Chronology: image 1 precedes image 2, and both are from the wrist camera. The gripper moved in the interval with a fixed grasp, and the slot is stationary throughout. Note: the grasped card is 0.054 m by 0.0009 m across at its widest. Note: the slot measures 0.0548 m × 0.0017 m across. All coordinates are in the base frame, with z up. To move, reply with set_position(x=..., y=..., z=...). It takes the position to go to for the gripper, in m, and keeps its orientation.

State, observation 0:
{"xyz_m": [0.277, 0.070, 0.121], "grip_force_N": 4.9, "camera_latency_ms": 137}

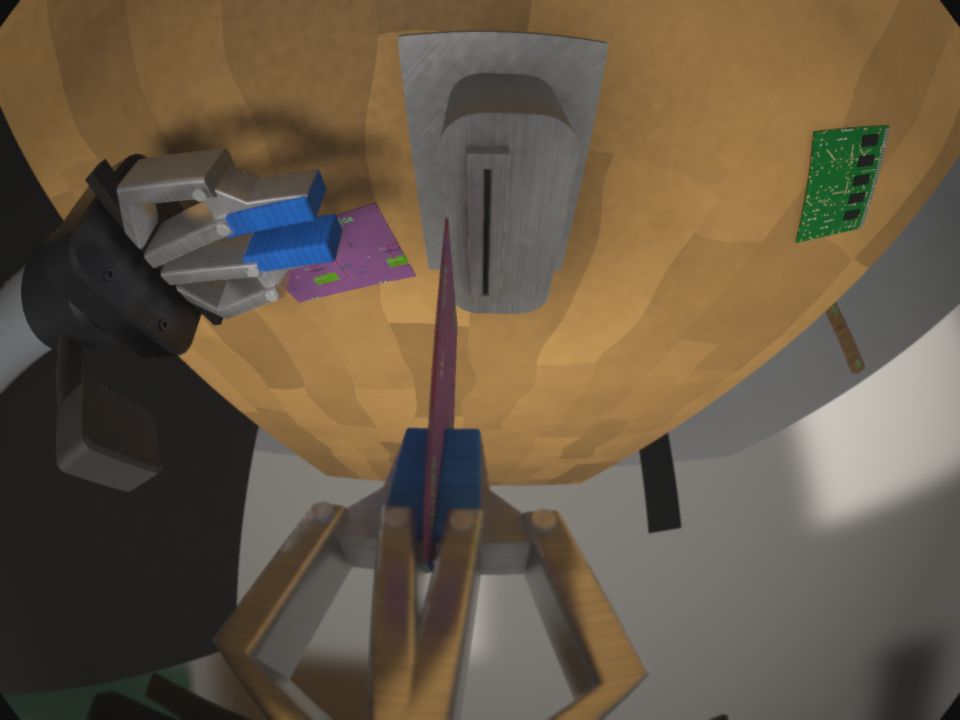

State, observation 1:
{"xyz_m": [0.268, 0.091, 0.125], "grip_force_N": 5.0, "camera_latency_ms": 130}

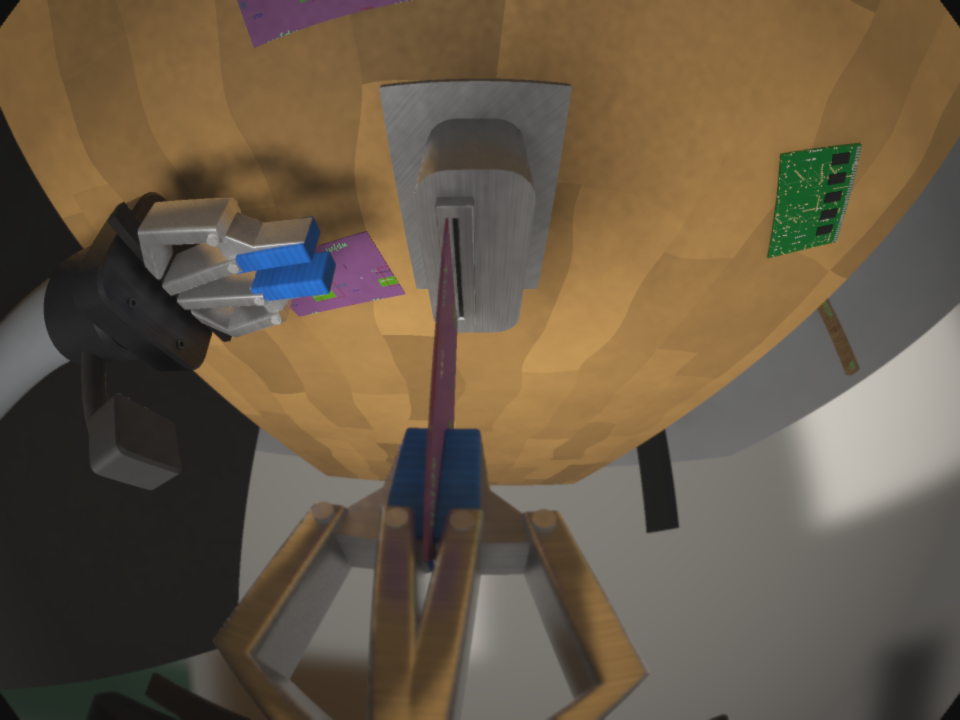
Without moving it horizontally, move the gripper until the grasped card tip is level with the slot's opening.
set_position(x=0.268, y=0.091, z=0.115)

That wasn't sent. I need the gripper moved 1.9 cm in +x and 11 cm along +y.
set_position(x=0.287, y=0.201, z=0.125)

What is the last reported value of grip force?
5.0 N

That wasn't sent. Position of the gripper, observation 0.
[0.277, 0.070, 0.121]
